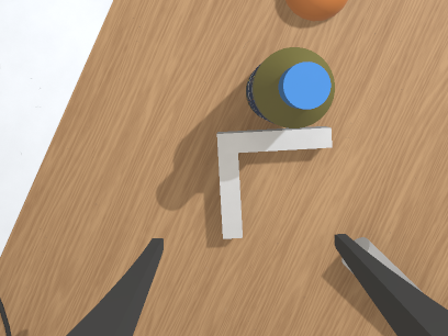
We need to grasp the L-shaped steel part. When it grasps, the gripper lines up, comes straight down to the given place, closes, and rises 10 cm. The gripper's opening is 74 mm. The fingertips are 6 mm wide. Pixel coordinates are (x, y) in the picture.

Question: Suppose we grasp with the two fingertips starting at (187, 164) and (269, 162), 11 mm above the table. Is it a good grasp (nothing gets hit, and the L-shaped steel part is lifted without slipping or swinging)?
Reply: Yes
